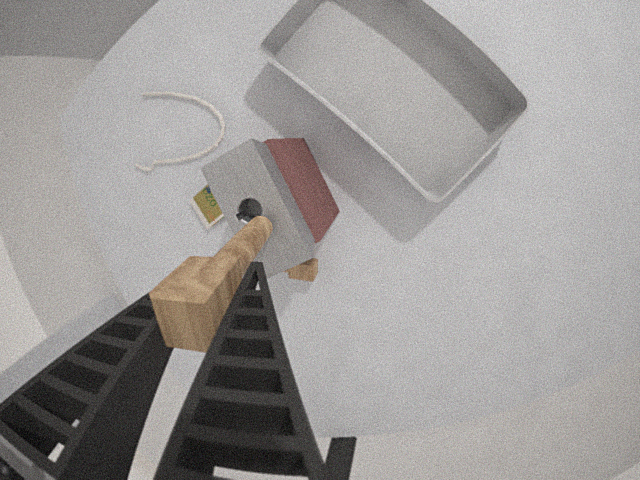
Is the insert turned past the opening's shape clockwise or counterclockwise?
clockwise

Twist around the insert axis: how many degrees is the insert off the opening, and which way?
26°, clockwise

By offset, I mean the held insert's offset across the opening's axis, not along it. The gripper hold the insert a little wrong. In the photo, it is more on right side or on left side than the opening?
Right side

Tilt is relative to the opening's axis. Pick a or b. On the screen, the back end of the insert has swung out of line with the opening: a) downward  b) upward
a

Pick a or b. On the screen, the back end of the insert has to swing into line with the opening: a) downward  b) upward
b

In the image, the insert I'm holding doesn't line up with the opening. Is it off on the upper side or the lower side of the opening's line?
lower

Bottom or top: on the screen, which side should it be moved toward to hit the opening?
top

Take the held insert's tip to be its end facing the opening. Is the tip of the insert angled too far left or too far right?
Too far right

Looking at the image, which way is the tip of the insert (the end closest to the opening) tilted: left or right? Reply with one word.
right
